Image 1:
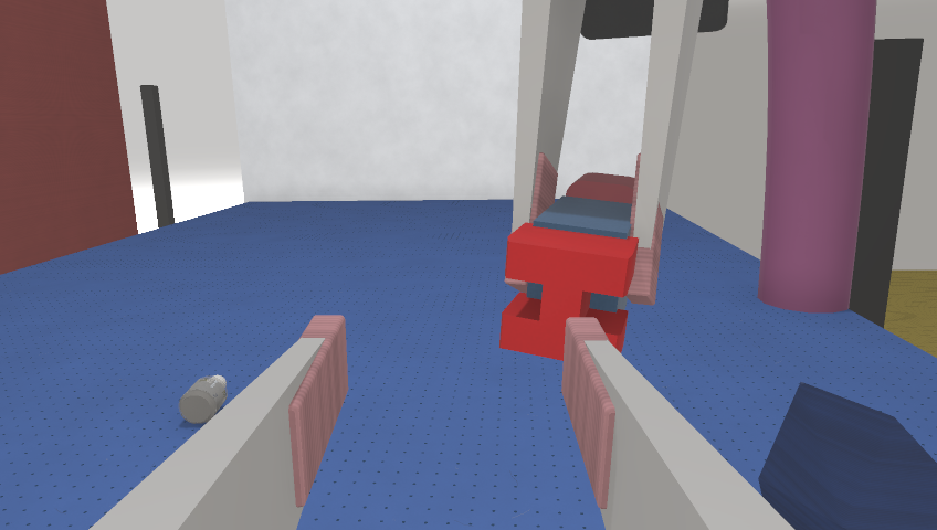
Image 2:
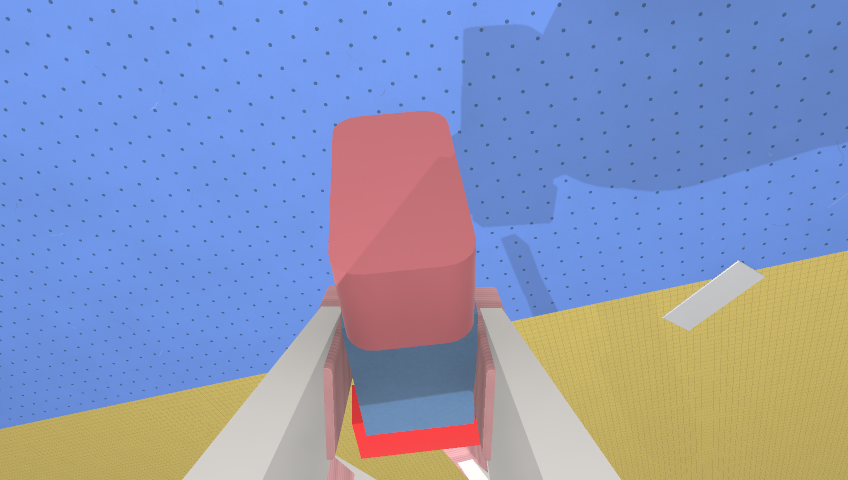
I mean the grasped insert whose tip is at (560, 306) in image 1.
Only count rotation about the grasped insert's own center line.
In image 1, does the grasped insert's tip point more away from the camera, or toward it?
toward
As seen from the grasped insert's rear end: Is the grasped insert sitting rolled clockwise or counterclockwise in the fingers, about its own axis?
counterclockwise
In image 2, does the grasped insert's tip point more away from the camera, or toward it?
away
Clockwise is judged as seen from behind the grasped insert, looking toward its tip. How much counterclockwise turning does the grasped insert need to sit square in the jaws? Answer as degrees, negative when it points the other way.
-5.6
